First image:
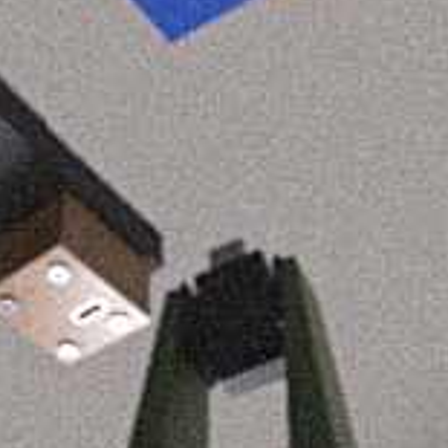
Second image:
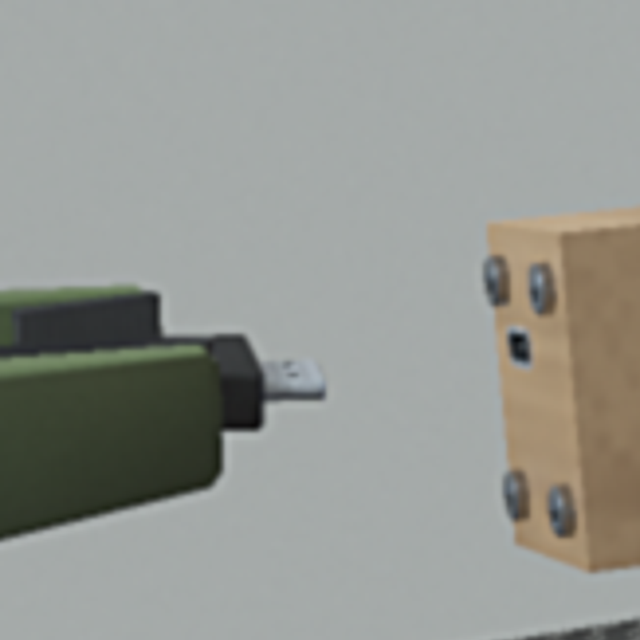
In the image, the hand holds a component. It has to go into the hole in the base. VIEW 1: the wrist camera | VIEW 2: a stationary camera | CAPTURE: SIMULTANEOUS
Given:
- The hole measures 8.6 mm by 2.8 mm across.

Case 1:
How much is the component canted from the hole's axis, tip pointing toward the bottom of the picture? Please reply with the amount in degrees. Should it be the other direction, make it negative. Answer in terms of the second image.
+4.4
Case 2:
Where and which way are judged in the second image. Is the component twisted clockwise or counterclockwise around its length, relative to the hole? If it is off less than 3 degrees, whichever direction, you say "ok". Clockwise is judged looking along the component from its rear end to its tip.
Clockwise
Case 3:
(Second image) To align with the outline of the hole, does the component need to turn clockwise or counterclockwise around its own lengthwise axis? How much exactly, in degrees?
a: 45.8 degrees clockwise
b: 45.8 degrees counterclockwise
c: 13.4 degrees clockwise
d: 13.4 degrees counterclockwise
d
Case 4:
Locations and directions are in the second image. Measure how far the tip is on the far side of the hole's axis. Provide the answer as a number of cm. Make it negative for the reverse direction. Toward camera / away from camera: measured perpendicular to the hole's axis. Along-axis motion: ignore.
+4.38
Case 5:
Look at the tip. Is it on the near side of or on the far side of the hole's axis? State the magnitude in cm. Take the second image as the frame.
Far side, 4.38 cm
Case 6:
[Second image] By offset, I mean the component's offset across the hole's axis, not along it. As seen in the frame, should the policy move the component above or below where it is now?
Above
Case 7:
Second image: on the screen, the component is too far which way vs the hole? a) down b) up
a
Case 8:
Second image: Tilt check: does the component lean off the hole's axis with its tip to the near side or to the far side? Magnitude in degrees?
Near side, 3.3 degrees
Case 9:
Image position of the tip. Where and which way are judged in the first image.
(225, 247)
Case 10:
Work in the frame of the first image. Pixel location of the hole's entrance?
(89, 311)
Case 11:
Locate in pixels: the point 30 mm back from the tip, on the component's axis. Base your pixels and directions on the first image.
(253, 358)
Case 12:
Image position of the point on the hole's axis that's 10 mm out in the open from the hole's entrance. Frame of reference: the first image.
(87, 342)
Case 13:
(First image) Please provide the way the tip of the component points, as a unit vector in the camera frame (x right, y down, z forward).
[-0.17, -0.53, 0.83]
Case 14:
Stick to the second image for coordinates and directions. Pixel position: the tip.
(321, 379)
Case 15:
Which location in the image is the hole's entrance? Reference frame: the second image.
(520, 347)
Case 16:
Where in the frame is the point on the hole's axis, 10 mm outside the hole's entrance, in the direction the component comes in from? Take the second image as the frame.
(420, 358)
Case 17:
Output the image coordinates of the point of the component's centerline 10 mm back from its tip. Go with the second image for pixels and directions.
(227, 382)
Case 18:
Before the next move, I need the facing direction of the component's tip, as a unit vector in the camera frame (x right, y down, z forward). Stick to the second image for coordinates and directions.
[0.98, -0.03, 0.19]
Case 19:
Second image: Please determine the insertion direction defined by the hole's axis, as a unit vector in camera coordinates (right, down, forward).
[0.96, -0.11, 0.24]
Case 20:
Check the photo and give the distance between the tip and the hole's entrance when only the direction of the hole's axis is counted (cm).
1.11 cm
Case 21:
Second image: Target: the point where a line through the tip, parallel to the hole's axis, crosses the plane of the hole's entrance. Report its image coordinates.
(422, 368)
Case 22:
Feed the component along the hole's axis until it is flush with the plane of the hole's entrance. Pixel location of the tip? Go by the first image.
(221, 213)
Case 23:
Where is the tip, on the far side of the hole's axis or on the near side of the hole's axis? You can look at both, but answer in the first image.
Near side
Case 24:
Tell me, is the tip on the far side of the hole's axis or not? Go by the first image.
No
